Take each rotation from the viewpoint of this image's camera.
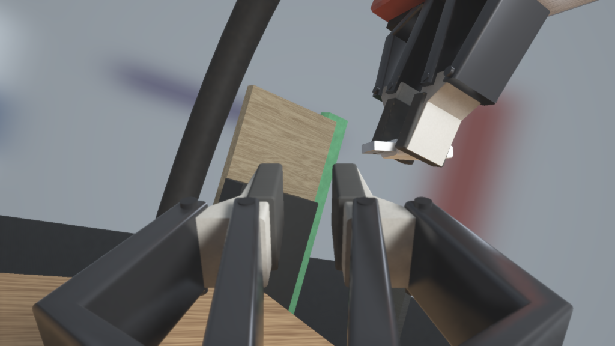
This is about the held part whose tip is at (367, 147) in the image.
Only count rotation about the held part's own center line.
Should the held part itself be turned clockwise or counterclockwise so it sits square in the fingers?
Clockwise
